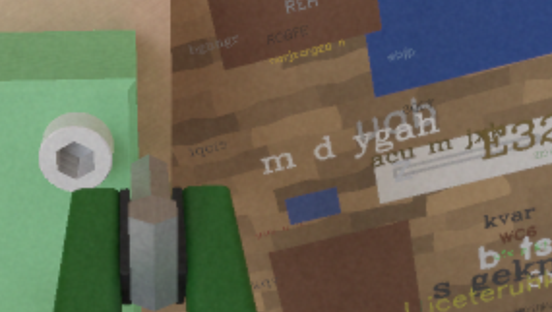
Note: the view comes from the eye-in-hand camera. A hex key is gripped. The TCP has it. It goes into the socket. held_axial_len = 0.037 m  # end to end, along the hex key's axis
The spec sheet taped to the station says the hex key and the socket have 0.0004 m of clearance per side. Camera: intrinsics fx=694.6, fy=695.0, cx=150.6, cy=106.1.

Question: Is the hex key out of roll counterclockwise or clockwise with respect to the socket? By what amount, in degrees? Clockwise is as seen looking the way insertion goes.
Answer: 0°
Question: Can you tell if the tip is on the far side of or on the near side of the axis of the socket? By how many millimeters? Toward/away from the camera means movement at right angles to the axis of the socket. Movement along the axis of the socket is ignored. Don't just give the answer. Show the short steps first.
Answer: Tip at (149, 171), socket at (75, 160)
Gap along the axis ≈ 7.1 mm
Pushed straight in, it lands at (148, 155)
Its miss has a component of 9.5 px to the near side
Scale that way ≈ 4.23 px/mm
Offset = 9.5 / 4.23 = 2.2 mm
=> 2.2 mm to the near side
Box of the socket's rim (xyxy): [55, 142, 94, 178]
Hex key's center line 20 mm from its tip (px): (151, 226)
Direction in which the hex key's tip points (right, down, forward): [-0.02, -0.39, 0.92]
